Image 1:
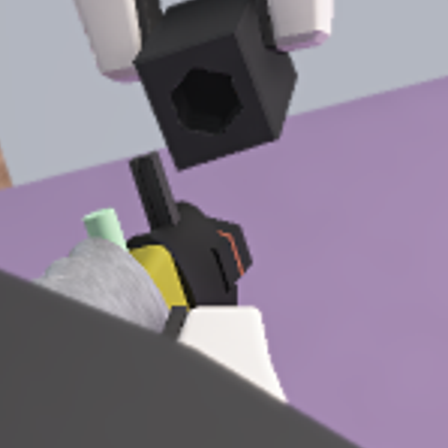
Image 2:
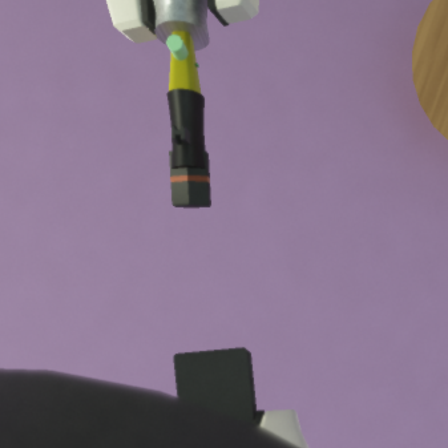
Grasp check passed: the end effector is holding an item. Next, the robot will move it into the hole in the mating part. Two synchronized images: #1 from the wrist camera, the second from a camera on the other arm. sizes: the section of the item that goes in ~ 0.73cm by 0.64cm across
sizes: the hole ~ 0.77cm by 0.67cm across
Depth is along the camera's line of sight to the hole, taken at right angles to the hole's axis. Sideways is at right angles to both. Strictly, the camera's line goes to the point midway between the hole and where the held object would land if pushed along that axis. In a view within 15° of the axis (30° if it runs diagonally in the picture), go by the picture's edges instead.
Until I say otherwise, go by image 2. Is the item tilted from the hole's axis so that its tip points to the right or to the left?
left
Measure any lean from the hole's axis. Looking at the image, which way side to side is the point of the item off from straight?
Left
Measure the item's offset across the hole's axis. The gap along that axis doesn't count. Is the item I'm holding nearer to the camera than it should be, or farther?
It's farther than it should be.
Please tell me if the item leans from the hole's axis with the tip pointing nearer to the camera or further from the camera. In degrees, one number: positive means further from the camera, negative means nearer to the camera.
9
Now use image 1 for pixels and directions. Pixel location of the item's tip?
(215, 251)
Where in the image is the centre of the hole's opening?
(206, 102)
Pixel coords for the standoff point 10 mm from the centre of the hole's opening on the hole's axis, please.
(192, 132)
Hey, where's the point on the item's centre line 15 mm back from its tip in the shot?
(171, 297)
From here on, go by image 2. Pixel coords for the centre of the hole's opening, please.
(214, 352)
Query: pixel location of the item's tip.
(192, 206)
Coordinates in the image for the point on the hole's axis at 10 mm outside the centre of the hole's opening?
(208, 292)
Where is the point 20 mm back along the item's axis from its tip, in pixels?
(185, 87)
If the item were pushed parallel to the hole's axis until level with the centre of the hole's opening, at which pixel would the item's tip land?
(206, 354)
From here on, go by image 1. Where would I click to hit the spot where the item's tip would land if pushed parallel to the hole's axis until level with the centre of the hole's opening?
(247, 157)
